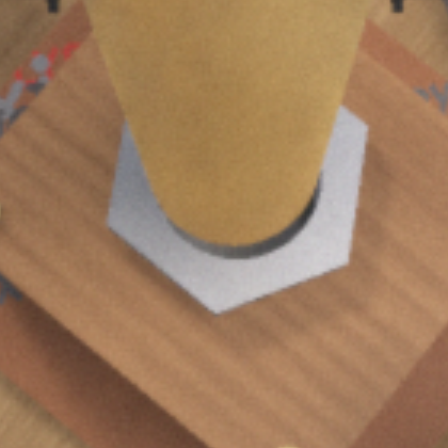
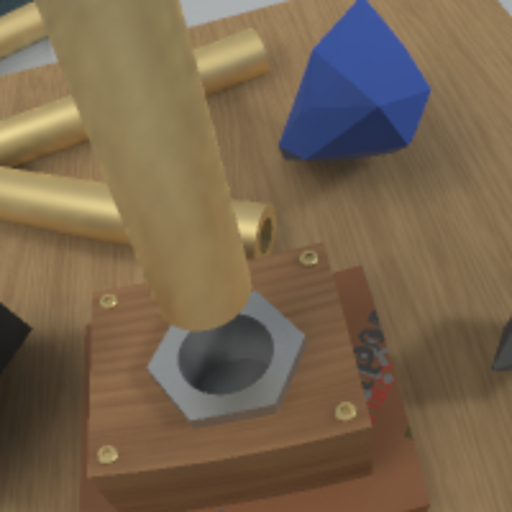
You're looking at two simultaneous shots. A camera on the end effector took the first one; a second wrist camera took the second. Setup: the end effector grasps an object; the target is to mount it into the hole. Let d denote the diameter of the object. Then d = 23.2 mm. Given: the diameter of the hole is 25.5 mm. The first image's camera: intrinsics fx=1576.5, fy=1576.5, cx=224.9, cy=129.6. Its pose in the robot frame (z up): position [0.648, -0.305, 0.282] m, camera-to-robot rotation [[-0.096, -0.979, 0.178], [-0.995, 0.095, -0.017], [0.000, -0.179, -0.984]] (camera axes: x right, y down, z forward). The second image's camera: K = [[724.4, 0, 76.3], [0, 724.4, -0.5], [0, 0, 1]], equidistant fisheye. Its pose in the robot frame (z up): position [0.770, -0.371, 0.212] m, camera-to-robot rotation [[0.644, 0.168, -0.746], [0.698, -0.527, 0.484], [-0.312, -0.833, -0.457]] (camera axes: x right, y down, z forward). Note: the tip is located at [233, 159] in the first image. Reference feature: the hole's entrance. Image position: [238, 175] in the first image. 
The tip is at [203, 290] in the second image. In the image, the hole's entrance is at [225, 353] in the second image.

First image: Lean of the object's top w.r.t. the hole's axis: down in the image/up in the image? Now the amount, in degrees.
0.6 degrees up
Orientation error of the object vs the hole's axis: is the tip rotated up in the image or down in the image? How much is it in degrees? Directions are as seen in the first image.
0.6 degrees down
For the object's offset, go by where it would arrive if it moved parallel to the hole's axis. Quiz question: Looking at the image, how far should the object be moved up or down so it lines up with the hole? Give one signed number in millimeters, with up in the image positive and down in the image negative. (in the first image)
+1.9 mm
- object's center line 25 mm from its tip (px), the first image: [232, 123]
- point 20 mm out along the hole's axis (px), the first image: [239, 153]
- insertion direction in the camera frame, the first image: [0.00, 0.18, 0.98]
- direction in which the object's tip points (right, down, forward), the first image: [0.01, 0.19, 0.98]
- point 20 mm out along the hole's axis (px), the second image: [211, 312]
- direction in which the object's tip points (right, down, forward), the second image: [0.30, 0.84, 0.46]
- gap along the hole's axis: 0.0265 m
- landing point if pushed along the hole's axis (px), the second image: [222, 347]
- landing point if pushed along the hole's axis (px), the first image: [232, 187]
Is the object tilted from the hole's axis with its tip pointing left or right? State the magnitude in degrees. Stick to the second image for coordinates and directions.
0.8 degrees left
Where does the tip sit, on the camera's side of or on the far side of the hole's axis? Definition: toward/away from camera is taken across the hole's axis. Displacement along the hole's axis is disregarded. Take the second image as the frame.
far side
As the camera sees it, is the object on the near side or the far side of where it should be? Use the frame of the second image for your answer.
the far side
